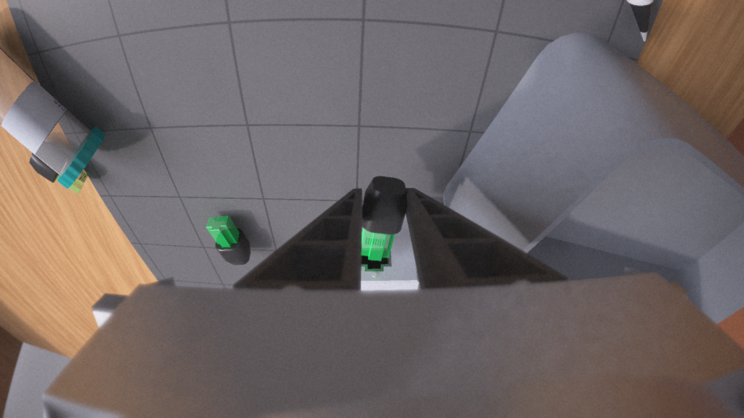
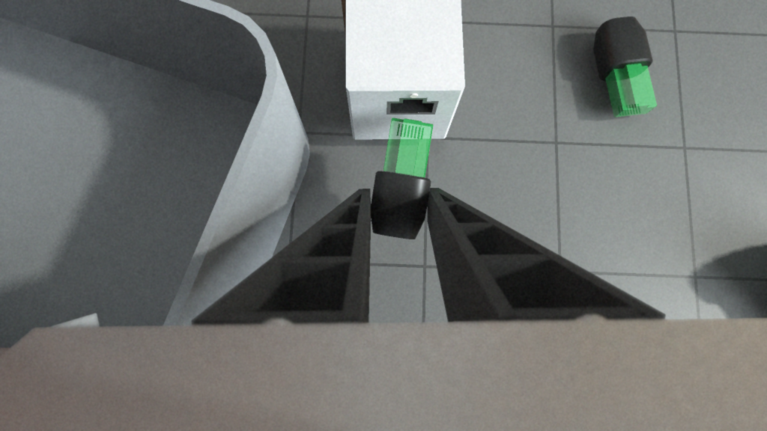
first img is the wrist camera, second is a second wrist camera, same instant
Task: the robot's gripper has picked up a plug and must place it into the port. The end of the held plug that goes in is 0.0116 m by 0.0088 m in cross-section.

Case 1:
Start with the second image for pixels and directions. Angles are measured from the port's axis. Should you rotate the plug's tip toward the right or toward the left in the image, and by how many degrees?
Toward the left, 10.6°
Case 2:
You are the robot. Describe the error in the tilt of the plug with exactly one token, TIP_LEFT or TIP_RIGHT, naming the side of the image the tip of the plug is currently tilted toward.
TIP_RIGHT
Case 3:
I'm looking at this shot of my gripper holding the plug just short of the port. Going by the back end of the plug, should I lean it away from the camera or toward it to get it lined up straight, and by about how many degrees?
Toward the camera, 13.7°
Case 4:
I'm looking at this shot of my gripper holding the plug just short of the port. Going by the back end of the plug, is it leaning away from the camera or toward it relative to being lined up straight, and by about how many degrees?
Away from the camera, 13.7°
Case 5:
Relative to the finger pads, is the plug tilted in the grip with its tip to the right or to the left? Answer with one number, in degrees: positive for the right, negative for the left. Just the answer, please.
9.6
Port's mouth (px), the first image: [374, 257]
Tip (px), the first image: [374, 251]
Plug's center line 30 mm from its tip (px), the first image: [388, 190]
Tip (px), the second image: [412, 122]
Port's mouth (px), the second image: [411, 107]
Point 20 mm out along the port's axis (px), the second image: [413, 176]
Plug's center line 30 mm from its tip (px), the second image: [395, 227]
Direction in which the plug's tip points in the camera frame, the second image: [0.16, -0.99, -0.05]
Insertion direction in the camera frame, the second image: [-0.01, -0.98, 0.20]
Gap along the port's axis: 4.3 mm
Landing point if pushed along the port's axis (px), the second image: [411, 108]
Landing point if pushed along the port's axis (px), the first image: [374, 257]
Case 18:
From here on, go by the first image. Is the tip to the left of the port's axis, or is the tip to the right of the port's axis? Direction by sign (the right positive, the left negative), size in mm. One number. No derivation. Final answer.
0.0
